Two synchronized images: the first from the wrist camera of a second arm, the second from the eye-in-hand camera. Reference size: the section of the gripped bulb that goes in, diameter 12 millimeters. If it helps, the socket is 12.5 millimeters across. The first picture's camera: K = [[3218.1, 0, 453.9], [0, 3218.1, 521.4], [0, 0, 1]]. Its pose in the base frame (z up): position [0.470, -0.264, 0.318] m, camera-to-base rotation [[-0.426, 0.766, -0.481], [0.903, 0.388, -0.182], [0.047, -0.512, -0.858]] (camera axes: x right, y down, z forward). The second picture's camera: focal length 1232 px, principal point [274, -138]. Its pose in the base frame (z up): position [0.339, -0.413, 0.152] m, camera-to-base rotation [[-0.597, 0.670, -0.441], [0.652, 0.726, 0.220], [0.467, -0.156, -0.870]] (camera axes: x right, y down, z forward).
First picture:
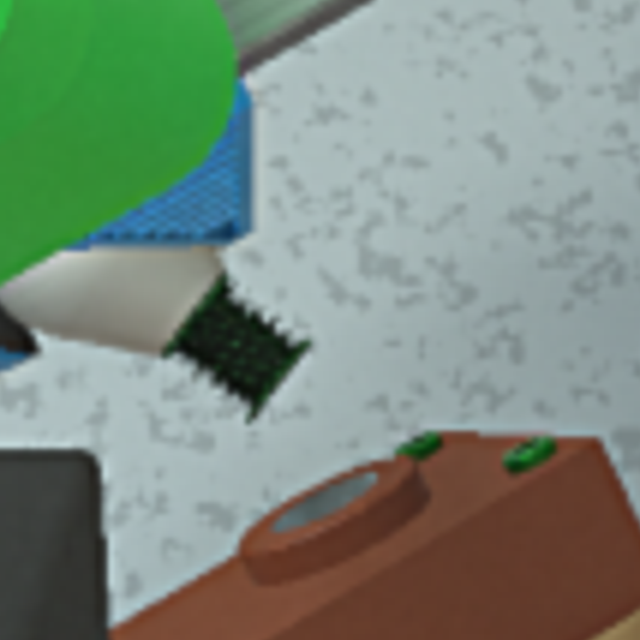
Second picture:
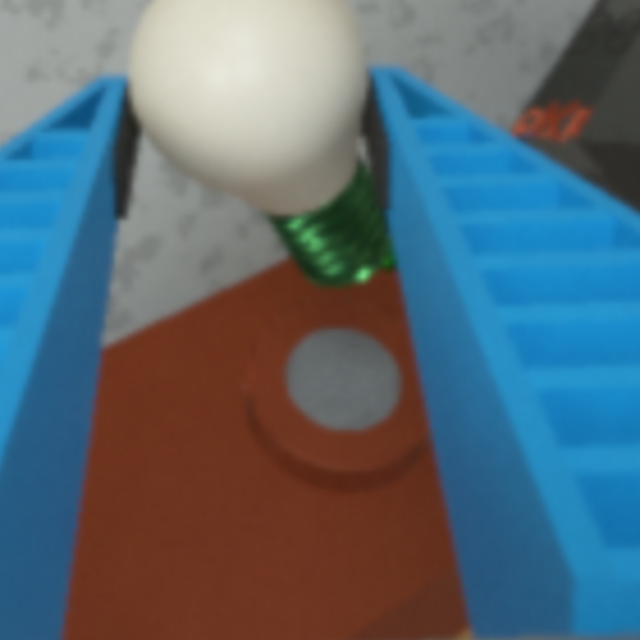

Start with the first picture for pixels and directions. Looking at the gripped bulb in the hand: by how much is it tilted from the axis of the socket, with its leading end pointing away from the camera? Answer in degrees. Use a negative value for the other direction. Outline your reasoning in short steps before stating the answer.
If it were straight, the gripped bulb would be seen about 80° from end-on
It's seen about 90° from end-on
Its tail end leans 90 - 80 = 10° away from the camera, so its leading end points towards the camera
Answer: -10

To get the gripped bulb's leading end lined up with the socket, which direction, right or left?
Left

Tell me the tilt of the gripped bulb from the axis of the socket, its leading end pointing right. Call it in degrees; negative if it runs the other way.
+26

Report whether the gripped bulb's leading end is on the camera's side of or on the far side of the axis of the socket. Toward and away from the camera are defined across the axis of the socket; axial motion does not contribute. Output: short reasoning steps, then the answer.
The first picture: leading end at [282, 383], socket at [324, 502]
The second picture: leading end at [347, 246], socket at [343, 377]
Let g be the gap along the axis, d the offset away from the first picture's camera, and s the offset to the right in the first picture
s ≈ 1.7 mm
In the first picture it looks 13.2 mm out along the axis: 0.98 g + 0.21 d = 13.2
In the second picture it looks 13.1 mm out along the axis: 0.58 g + 0.73 d + 0.34 s = 13.1
Solving: g = 11.8 mm, d = 7.8 mm
Answer: Far side
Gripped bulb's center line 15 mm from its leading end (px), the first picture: [169, 296]
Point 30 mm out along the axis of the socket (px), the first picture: [194, 245]
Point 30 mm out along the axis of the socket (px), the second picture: [373, 182]
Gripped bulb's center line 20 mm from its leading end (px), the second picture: [273, 115]
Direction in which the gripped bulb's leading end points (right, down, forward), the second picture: [0.40, 0.80, 0.45]
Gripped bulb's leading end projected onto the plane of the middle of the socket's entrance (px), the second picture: [337, 317]
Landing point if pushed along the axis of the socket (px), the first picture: [332, 481]

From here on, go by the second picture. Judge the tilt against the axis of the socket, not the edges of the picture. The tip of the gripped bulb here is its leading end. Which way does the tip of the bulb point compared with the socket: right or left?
Right

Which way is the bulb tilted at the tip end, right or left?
Right
